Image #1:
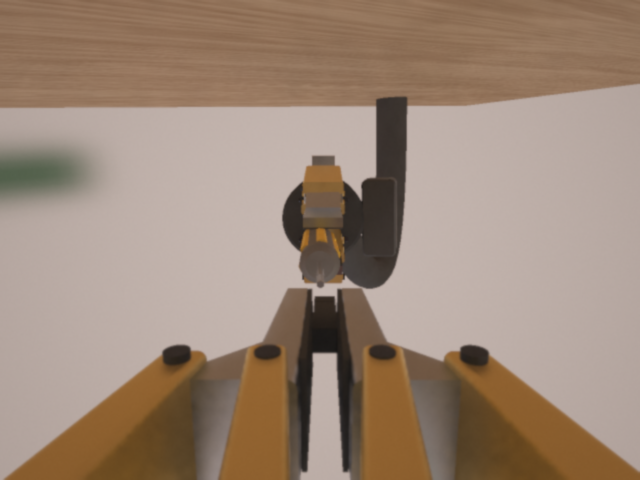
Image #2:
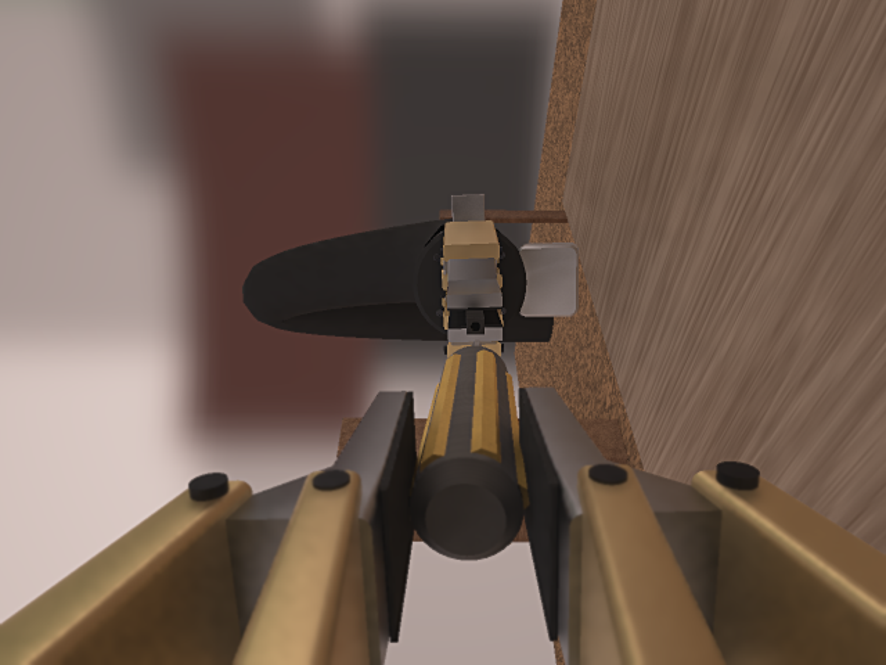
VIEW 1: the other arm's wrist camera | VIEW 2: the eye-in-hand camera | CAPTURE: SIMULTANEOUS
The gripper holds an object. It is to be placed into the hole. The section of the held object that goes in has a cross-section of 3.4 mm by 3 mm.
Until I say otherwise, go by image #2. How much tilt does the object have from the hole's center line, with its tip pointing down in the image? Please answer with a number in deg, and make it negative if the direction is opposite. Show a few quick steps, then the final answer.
Tip at (477, 344)
50 mm back along its center line: (474, 391)
If it were straight, that would be at (482, 388)
The difference has a component of 4.1 px down in the image
At about 3.59 px/mm, that's 4.1 / 3.59 = 1.1 mm
Its back end leans asin(1.1 / 50) = 1° that way, so its tip points up in the image
So: -1

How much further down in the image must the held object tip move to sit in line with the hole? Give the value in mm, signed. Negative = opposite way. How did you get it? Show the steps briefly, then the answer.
Tip at (477, 344), hole at (475, 326)
Gap along the axis ≈ 23.2 mm
Pushed straight in, it lands at (475, 330)
Its miss has a component of 3.9 px down in the image
Scale that way ≈ 2.5 px/mm
Offset = 3.9 / 2.5 = 1.6 mm
So: -1.6

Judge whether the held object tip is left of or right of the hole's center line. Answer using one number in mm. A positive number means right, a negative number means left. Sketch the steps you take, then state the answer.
Tip at (477, 344), hole at (475, 326)
Gap along the axis ≈ 23.2 mm
Pushed straight in, it lands at (475, 330)
Its miss has a component of 0.1 px left
Scale that way ≈ 2.56 px/mm
Offset = 0.1 / 2.56 = 0.0 mm
So: 0.0

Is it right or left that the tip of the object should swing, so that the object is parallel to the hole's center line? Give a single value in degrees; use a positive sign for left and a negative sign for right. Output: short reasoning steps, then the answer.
Tip at (477, 344)
50 mm back along its center line: (474, 391)
If it were straight, that would be at (482, 388)
The difference has a component of 8.6 px left
At about 3.76 px/mm, that's 8.6 / 3.76 = 2.3 mm
Its back end leans asin(2.3 / 50) = 3° that way, so its tip points right
So: +3
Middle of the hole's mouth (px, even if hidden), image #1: (324, 306)
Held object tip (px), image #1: (320, 284)
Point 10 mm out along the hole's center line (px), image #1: (324, 295)
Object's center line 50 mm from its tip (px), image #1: (319, 258)
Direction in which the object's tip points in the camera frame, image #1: [0.01, 0.15, -0.99]
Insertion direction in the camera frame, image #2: [0.03, -0.22, 0.98]
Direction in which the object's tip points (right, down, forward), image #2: [0.08, -0.24, 0.97]
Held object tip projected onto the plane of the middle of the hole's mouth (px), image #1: (319, 306)

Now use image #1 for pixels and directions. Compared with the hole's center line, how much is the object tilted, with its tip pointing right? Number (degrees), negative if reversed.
+1
